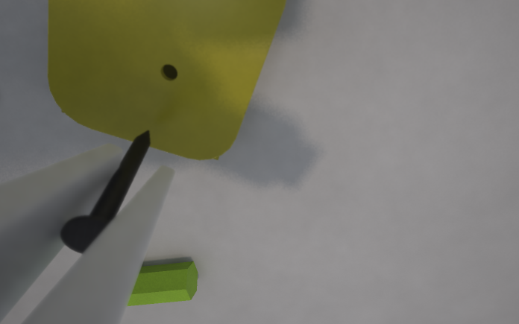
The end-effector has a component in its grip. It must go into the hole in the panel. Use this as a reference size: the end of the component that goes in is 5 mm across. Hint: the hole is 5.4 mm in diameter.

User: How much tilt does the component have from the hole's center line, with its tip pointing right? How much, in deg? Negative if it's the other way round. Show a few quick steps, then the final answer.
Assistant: Tip at (148, 131)
30 mm back along its center line: (117, 188)
If it were straight, that would be at (102, 184)
The difference has a component of 13.3 px right
At about 4.01 px/mm, that's 13.3 / 4.01 = 3.3 mm
Its tail end leans asin(3.3 / 30) = 6° that way, so its tip points left
Answer: -6
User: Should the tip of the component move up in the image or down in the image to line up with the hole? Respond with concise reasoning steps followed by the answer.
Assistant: Tip at (148, 131), hole at (169, 72)
Gap along the axis ≈ 3.5 mm
Pushed straight in, it lands at (152, 126)
Its miss has a component of 54.9 px down in the image
Scale that way ≈ 2.83 px/mm
Offset = 54.9 / 2.83 = 19.4 mm
Answer: up
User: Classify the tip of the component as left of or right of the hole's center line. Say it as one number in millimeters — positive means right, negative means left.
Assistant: -9.5
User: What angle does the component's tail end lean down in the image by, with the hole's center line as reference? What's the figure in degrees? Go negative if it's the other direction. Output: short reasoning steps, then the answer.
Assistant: Tip at (148, 131)
30 mm back along its center line: (117, 188)
If it were straight, that would be at (102, 184)
The difference has a component of 5.2 px down in the image
At about 3.37 px/mm, that's 5.2 / 3.37 = 1.5 mm
Its tail end leans asin(1.5 / 30) = 3° that way, so its tip points up in the image
Answer: 3
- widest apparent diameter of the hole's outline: 18 px
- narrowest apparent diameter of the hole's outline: 15 px
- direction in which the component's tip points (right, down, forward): [-0.13, -0.51, 0.85]
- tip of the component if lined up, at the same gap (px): (165, 75)
